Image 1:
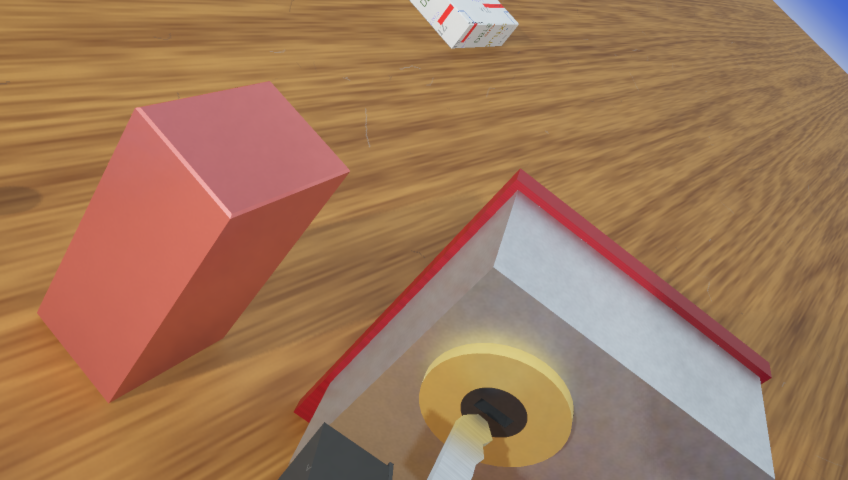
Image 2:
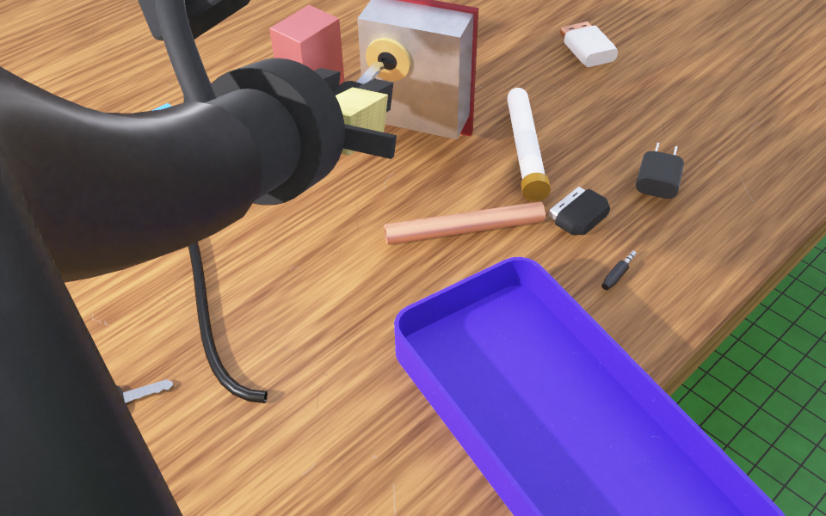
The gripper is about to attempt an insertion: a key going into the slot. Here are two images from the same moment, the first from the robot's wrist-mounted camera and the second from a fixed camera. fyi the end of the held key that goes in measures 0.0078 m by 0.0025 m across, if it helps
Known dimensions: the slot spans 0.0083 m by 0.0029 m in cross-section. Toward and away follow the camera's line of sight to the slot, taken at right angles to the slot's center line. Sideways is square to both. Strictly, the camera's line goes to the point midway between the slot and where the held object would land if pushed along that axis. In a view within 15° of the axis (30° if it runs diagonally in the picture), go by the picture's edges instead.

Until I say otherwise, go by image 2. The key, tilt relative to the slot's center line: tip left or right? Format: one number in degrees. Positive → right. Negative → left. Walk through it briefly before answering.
Tip at (381, 63)
20 mm back along its center line: (366, 79)
If it were straight, that would be at (370, 80)
The difference has a component of 3.5 px left
At about 1.55 px/mm, that's 3.5 / 1.55 = 2.3 mm
Its rear end leans asin(2.3 / 20) = 7° that way, so its tip points right
Final answer: 7

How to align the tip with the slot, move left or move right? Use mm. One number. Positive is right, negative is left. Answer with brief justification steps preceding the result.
Tip at (381, 63), slot at (387, 61)
Gap along the axis ≈ 4.4 mm
Pushed straight in, it lands at (383, 60)
Its miss has a component of 3.6 px left
Scale that way ≈ 1.51 px/mm
Offset = 3.6 / 1.51 = 2.4 mm
Final answer: 2.4

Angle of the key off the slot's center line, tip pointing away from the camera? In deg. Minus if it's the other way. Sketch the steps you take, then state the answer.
Tip at (381, 63)
20 mm back along its center line: (366, 79)
If it were straight, that would be at (370, 80)
The difference has a component of 1.5 px away from the camera
At about 1.16 px/mm, that's 1.5 / 1.16 = 1.3 mm
Its rear end leans asin(1.3 / 20) = 4° that way, so its tip points toward the camera
Final answer: -4

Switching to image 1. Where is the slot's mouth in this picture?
(493, 412)

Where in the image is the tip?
(479, 420)

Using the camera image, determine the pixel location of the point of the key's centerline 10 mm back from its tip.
(463, 455)

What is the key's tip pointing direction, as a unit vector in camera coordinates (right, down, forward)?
[0.35, -0.45, 0.82]

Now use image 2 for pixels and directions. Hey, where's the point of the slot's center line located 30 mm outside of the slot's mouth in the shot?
(370, 86)

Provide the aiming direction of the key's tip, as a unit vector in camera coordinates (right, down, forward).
[0.46, -0.65, 0.61]

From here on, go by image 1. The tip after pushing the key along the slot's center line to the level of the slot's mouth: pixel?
(483, 405)

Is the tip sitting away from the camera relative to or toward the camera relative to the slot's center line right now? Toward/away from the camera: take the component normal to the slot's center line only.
Toward

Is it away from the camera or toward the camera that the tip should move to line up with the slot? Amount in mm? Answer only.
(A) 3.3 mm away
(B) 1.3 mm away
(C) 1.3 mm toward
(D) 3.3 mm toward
B

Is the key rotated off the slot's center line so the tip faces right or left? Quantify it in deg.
Right, 7°

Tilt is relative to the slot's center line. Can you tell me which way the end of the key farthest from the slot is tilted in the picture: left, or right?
Left
